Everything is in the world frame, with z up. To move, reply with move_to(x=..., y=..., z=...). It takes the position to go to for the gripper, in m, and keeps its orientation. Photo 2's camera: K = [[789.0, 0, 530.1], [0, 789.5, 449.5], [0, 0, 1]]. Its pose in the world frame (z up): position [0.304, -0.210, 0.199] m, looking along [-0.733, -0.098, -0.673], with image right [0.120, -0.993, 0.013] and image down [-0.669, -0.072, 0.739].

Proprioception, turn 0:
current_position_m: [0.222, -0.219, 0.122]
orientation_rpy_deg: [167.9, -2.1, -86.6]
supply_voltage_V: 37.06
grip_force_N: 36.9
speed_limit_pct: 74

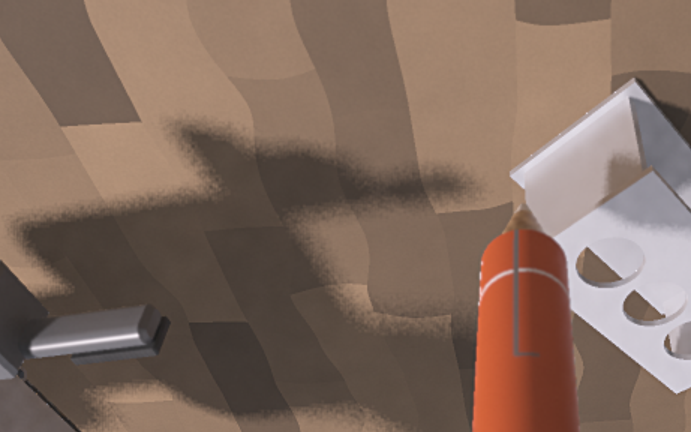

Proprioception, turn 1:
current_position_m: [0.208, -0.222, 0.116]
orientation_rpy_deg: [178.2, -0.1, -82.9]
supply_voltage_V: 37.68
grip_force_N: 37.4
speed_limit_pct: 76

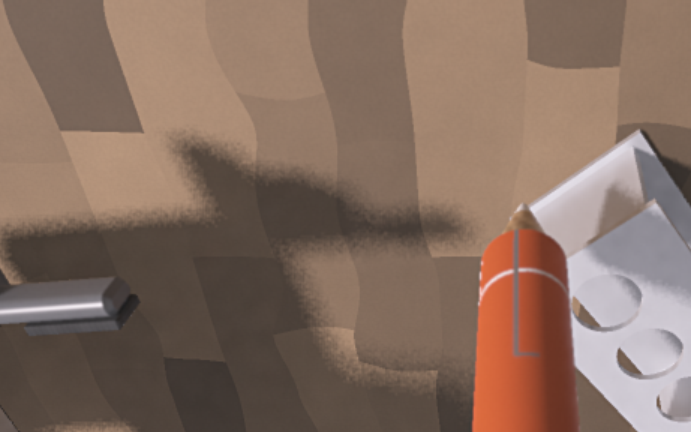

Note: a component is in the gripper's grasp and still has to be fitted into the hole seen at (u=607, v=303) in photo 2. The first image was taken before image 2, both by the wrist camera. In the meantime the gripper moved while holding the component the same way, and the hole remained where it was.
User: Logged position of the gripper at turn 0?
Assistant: [0.222, -0.219, 0.122]

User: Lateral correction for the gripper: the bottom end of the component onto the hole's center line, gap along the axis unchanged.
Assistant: move_to(x=0.181, y=-0.247, z=0.116)
